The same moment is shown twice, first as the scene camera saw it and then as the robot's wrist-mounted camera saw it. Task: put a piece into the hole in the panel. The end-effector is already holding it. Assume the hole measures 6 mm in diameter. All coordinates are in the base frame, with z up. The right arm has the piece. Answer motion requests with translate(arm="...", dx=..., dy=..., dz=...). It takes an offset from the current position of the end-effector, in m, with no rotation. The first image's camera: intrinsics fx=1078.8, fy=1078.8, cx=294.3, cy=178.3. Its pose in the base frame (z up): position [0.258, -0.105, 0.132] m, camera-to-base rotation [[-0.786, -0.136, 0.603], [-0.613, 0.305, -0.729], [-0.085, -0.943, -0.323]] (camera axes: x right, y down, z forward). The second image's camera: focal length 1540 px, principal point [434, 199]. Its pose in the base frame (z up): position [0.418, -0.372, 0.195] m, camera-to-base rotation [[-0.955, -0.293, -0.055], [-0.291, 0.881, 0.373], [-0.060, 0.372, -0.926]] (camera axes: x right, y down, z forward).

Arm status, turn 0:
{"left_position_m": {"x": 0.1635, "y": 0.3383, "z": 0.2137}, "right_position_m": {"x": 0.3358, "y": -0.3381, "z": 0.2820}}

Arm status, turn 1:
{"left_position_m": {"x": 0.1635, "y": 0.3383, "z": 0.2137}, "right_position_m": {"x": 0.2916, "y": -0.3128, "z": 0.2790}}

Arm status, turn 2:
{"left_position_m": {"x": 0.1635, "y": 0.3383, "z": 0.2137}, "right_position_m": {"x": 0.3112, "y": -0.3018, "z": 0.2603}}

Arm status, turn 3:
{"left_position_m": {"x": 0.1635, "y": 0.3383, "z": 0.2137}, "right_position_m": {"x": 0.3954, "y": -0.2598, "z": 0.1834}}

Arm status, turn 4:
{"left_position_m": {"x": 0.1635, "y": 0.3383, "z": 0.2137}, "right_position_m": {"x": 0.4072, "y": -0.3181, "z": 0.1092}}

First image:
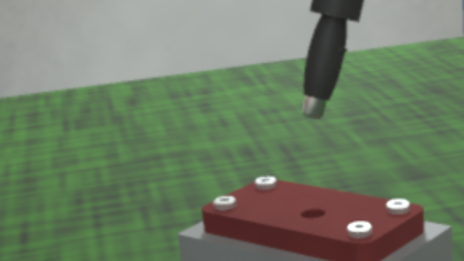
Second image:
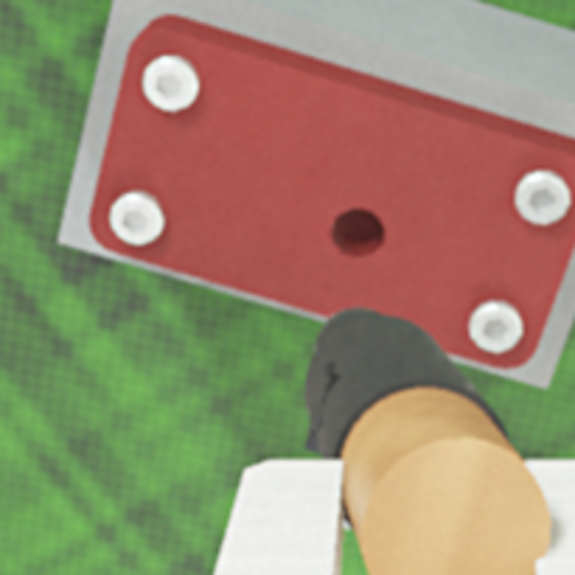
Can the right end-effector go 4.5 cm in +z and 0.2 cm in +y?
translate(arm="right", dx=0.0000, dy=0.0020, dz=0.0450)
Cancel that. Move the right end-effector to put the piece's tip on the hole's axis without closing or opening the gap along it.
translate(arm="right", dx=0.0016, dy=0.0007, dz=0.0000)
